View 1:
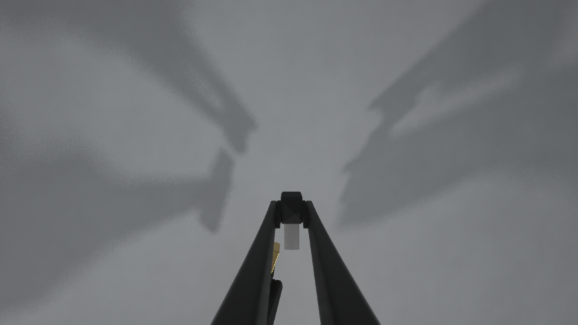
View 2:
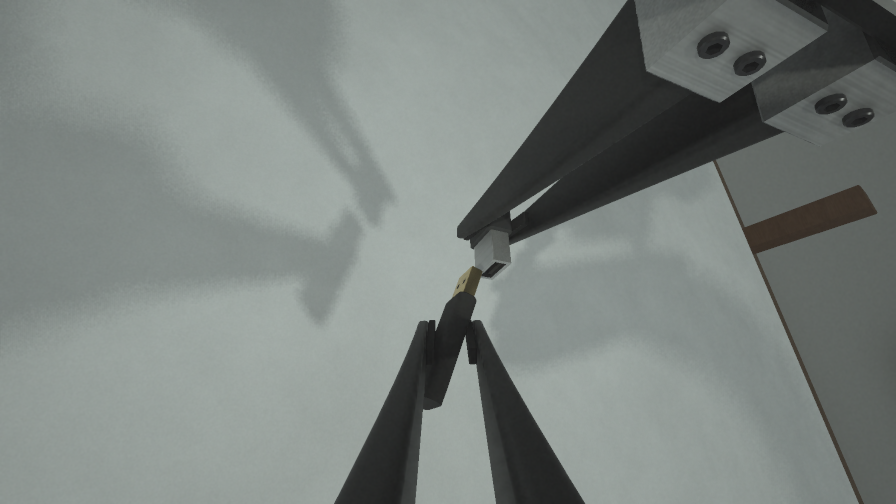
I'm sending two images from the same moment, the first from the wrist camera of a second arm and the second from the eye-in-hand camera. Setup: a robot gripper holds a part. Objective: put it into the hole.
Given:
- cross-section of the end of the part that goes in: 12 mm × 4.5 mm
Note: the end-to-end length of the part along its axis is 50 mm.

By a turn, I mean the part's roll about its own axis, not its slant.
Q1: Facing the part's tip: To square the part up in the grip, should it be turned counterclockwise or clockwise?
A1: clockwise
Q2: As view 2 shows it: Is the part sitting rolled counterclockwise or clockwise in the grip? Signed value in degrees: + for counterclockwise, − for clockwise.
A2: -24
